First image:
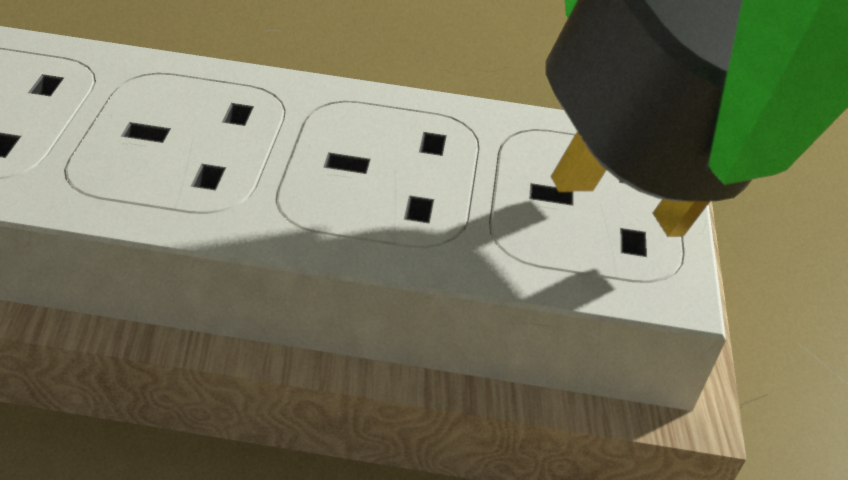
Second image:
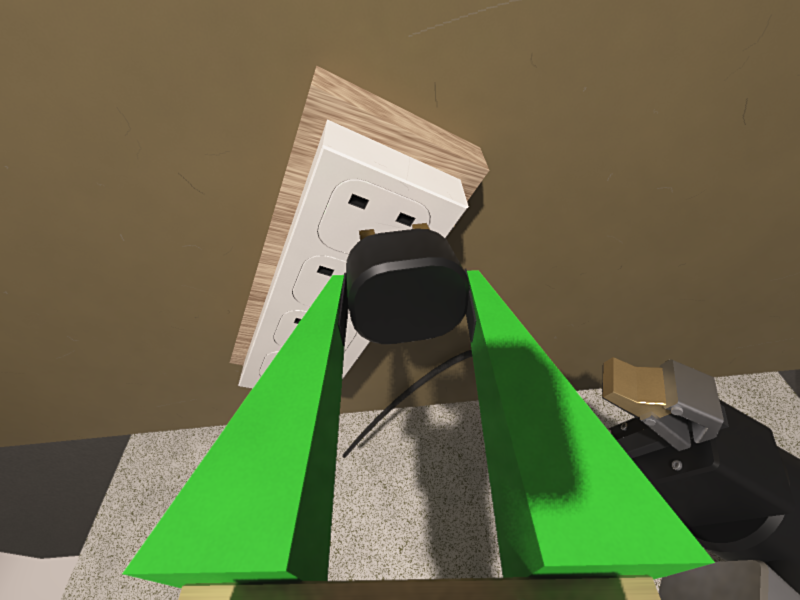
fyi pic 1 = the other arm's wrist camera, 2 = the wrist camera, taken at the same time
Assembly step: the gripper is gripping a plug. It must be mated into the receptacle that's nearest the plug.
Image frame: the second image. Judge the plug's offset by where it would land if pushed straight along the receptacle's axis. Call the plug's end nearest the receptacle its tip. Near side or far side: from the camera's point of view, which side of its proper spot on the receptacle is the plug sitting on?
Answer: Far side
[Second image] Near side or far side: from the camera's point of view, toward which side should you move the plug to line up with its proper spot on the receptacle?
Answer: Near side
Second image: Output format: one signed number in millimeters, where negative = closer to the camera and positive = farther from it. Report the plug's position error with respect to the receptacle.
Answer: 4
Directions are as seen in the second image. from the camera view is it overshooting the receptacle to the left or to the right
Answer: to the right
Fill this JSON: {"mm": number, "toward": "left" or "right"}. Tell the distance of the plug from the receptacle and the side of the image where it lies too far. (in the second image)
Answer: {"mm": 9, "toward": "right"}
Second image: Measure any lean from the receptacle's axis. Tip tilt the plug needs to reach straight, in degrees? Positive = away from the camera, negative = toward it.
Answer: -13°
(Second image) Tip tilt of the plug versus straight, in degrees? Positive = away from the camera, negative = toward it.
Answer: +13°
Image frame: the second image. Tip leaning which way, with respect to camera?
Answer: Away from the camera.
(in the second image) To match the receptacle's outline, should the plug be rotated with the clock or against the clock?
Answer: with
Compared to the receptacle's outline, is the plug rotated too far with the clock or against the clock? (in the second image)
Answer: against
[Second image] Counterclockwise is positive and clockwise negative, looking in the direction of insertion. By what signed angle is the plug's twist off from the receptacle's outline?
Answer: +28°
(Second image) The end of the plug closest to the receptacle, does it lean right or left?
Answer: It leans left.
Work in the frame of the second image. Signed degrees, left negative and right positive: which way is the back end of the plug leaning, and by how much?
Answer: +6°
